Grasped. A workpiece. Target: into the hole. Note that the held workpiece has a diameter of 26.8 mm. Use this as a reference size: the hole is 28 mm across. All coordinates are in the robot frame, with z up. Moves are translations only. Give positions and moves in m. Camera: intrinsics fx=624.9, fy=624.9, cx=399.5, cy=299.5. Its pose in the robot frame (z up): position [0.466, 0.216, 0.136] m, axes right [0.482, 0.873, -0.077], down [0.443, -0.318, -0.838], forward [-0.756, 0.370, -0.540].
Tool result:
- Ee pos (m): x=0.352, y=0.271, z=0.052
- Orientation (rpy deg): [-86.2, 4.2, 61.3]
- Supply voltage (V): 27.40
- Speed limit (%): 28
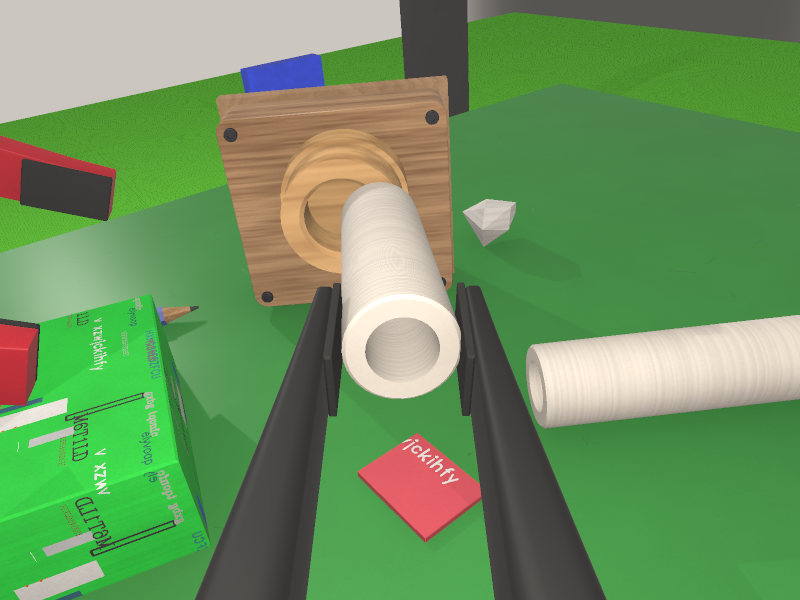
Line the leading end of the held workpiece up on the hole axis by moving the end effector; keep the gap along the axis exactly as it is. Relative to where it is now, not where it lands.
x=-0.006, y=-0.012, z=-0.001
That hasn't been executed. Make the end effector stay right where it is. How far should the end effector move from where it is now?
x=0.000, y=0.000, z=0.000
